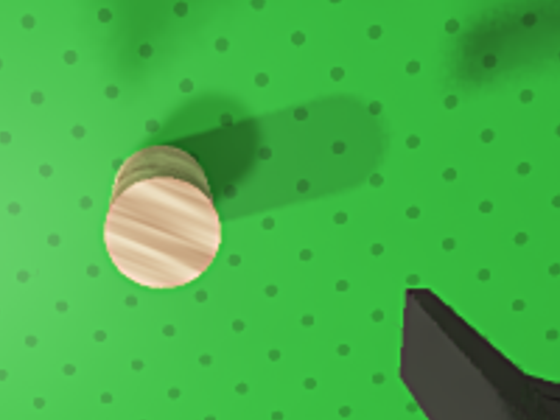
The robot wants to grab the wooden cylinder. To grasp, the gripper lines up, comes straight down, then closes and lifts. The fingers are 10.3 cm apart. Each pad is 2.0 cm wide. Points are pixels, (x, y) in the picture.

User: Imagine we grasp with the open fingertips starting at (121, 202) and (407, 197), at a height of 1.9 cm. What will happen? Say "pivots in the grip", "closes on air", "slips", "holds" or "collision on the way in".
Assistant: collision on the way in
